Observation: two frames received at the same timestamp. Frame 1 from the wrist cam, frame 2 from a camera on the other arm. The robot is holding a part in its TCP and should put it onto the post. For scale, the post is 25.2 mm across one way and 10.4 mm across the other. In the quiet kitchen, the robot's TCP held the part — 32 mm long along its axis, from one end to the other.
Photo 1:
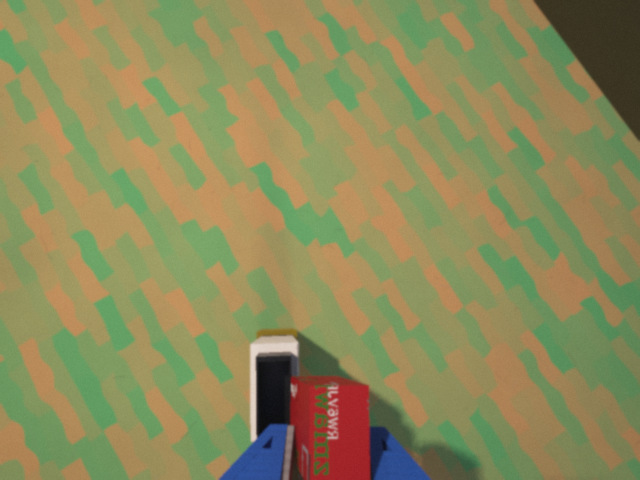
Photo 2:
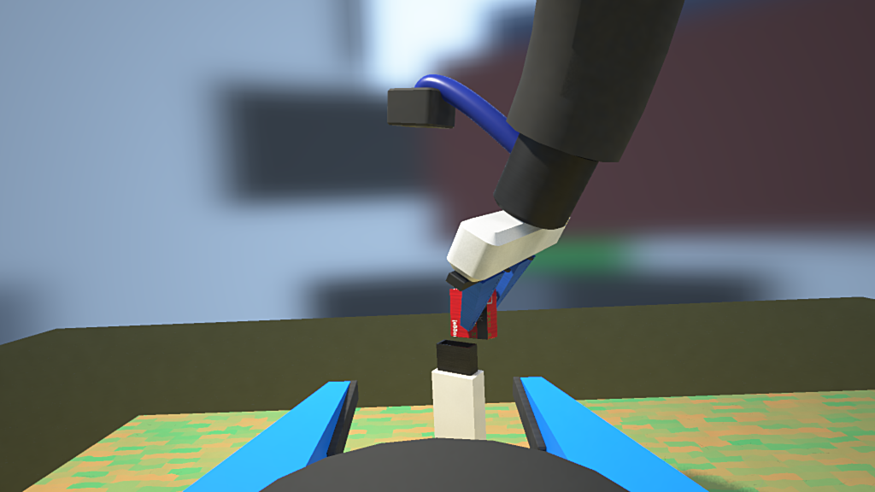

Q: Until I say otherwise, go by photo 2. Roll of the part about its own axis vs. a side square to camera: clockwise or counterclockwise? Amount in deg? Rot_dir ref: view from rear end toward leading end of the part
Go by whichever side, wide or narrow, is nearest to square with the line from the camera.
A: Clockwise, 31°
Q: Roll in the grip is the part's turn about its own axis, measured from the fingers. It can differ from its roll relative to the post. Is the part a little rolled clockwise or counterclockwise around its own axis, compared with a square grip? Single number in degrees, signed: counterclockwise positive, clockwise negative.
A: 1
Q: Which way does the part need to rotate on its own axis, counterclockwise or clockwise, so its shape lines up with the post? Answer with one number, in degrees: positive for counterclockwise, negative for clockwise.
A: 3
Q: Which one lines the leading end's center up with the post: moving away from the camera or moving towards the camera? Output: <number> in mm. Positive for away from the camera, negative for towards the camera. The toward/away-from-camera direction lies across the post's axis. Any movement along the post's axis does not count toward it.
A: -6
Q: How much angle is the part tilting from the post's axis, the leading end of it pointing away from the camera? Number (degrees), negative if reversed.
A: -7
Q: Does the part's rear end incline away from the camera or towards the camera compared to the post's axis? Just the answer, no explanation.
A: Away
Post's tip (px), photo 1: [274, 400]
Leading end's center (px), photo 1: [313, 428]
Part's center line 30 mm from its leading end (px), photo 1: [337, 451]
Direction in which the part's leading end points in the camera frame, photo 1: [-0.19, 0.21, 0.96]
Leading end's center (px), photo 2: [473, 336]
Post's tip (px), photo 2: [456, 343]
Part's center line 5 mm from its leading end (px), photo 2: [473, 329]
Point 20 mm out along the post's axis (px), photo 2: [455, 314]
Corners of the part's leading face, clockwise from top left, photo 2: [450, 336], [461, 333], [497, 336], [487, 339]
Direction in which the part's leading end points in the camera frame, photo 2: [0.02, 1.00, -0.04]
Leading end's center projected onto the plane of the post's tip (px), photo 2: [474, 340]
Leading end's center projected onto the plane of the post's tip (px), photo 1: [313, 426]
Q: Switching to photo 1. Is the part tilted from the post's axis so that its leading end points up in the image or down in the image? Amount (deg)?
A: Down, 3°
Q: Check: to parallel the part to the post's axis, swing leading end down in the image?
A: No
